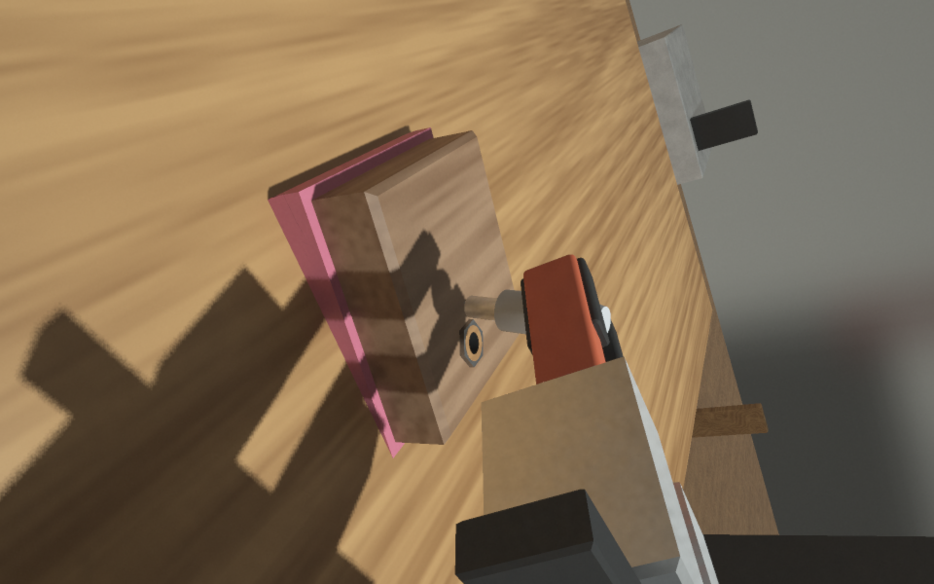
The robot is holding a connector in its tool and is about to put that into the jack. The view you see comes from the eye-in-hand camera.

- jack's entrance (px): (473, 343)
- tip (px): (468, 306)
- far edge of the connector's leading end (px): (472, 306)
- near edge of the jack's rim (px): (468, 343)
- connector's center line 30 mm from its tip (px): (578, 318)
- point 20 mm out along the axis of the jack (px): (542, 341)

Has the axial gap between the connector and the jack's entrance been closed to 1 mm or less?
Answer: no
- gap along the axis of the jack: 6.6 mm
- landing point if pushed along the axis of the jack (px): (445, 307)

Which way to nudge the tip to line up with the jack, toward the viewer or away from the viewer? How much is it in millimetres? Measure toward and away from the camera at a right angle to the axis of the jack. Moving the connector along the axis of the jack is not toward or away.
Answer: away, 15.3 mm

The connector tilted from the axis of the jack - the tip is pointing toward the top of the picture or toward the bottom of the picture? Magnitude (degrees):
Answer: up, 8 deg

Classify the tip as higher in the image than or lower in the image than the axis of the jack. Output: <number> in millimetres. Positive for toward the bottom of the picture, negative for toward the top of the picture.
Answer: -9.6

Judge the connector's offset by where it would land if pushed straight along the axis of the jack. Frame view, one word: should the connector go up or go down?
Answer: down

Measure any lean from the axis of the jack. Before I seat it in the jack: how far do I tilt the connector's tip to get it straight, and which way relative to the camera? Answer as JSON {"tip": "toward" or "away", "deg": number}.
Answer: {"tip": "toward", "deg": 8}

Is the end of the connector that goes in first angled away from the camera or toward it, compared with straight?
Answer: away
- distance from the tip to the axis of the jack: 18.1 mm
